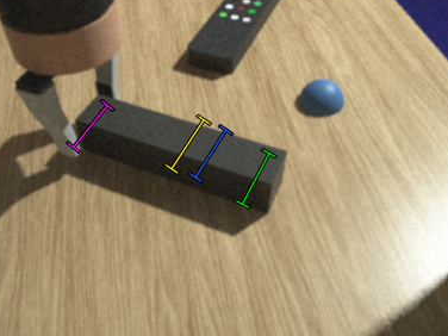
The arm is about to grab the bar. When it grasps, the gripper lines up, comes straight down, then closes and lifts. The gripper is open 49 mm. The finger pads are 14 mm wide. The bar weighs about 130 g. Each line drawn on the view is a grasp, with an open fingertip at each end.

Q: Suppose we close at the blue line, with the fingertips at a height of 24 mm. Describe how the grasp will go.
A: It's held firmly, and lifts cleanly.
